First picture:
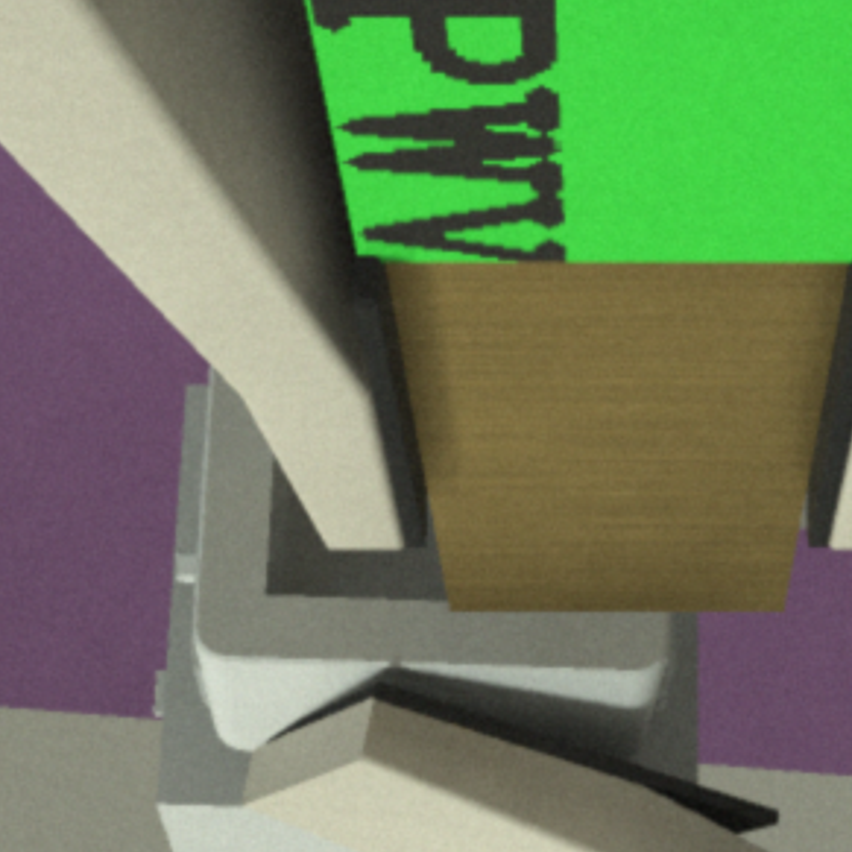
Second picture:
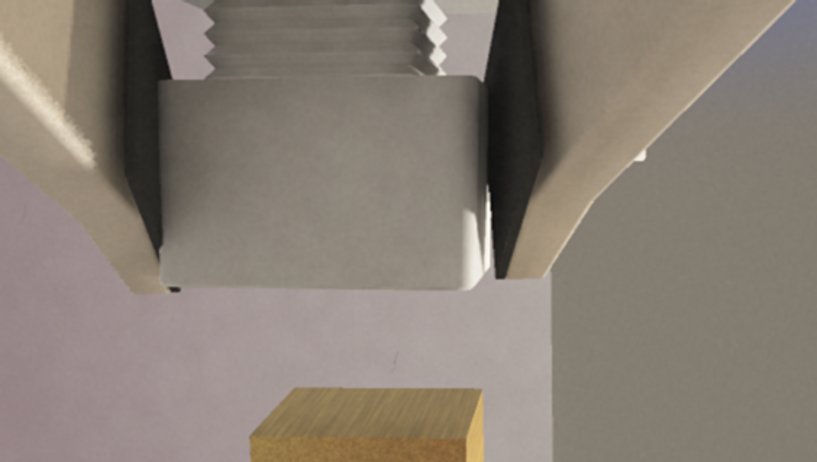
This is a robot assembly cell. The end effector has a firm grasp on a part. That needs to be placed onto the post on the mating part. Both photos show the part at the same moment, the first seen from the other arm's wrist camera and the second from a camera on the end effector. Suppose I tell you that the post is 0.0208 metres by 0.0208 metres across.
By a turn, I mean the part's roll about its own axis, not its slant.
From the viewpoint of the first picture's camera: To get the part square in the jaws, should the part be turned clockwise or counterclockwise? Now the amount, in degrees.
10° clockwise
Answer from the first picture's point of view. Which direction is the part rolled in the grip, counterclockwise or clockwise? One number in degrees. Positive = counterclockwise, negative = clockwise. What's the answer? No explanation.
10
